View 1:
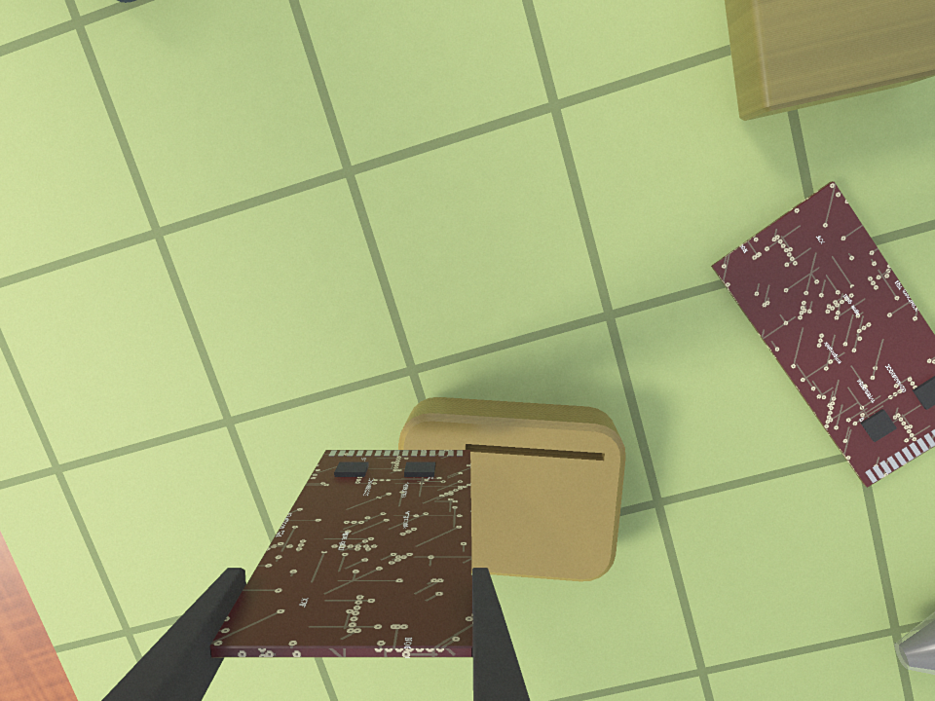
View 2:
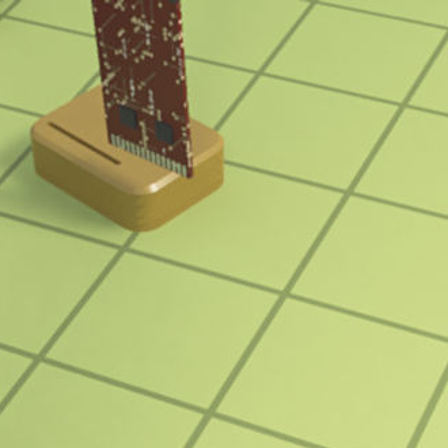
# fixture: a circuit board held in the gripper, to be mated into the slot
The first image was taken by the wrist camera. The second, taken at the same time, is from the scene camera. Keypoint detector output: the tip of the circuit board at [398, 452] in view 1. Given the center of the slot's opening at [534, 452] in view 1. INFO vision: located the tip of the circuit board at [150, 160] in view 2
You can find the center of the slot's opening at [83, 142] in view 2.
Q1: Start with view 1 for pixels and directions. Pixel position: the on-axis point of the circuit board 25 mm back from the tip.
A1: [384, 500]
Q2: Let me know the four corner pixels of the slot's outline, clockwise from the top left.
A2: [465, 443], [604, 453], [604, 460], [465, 451]
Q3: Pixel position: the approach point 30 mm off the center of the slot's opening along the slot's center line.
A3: [539, 507]
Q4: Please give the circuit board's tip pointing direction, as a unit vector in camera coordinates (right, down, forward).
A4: [0.00, -0.21, 0.98]
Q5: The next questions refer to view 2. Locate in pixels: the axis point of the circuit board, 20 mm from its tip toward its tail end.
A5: [144, 99]
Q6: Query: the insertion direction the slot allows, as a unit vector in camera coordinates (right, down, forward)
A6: [0.05, 0.70, 0.72]
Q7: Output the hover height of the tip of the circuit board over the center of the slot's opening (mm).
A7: 9
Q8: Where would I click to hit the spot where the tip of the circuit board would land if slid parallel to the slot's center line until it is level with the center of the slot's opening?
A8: [151, 185]
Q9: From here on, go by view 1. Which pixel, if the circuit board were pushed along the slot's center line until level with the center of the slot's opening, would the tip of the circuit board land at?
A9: [404, 439]
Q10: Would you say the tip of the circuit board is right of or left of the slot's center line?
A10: Left
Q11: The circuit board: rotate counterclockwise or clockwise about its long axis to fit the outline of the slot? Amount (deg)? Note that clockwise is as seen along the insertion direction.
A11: 2.7 deg clockwise
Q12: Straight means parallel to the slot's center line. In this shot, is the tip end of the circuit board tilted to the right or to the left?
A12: It's tilted to the left.
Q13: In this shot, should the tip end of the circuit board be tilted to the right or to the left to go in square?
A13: It should be tilted to the right.
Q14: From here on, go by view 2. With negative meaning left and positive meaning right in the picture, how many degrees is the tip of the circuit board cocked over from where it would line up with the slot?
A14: 2.4°
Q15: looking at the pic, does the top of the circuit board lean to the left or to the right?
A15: left
